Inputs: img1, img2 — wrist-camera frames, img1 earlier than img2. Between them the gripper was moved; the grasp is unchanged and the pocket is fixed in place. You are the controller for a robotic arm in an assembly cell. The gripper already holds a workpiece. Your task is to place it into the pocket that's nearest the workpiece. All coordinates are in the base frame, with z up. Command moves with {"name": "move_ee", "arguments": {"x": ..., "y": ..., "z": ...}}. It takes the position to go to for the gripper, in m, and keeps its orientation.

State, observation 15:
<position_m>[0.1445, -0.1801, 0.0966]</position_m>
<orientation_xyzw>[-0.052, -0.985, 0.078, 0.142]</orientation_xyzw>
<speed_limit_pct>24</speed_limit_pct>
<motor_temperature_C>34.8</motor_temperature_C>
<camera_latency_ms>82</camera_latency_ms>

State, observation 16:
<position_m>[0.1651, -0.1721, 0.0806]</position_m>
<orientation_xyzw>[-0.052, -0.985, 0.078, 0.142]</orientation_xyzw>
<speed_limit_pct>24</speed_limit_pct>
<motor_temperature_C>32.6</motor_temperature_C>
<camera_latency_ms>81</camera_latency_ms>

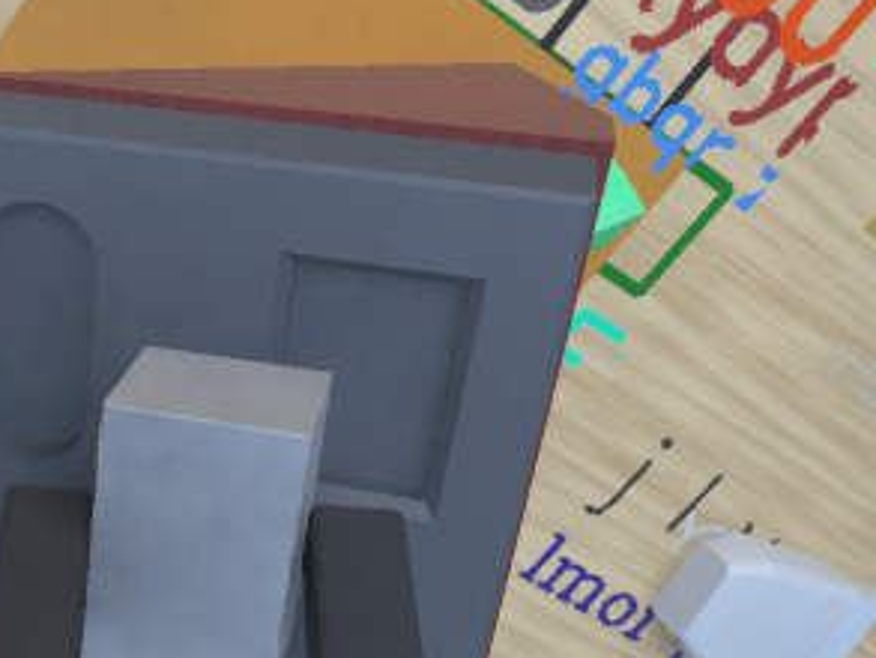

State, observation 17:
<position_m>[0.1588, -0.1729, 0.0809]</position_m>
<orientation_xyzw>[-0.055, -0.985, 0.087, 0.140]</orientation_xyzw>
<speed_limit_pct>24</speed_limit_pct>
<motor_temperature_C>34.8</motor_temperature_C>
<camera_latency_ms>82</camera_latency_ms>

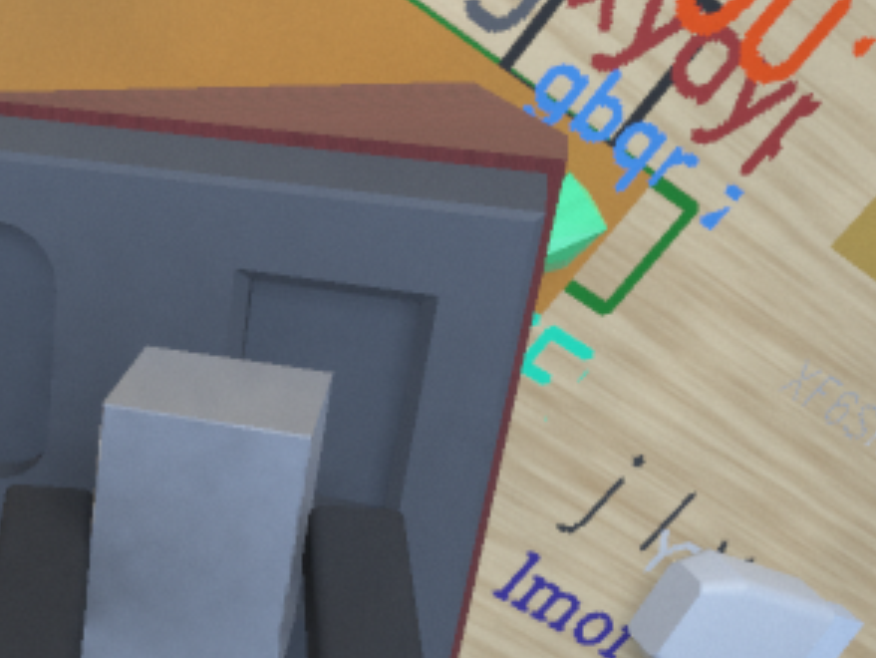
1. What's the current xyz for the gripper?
[0.1588, -0.1729, 0.0809]
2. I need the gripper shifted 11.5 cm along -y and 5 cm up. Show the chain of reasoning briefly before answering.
Now at [0.1588, -0.1729, 0.0809]
Move by [0.0000, -0.1150, 0.0500]
x: 0.1588 + 0.0000 = 0.1588
y: -0.1729 - 0.1150 = -0.2879
z: 0.0809 + 0.0500 = 0.1309
Answer: {"name": "move_ee", "arguments": {"x": 0.1588, "y": -0.2879, "z": 0.1309}}
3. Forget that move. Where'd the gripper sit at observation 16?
[0.1651, -0.1721, 0.0806]
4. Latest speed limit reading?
24%
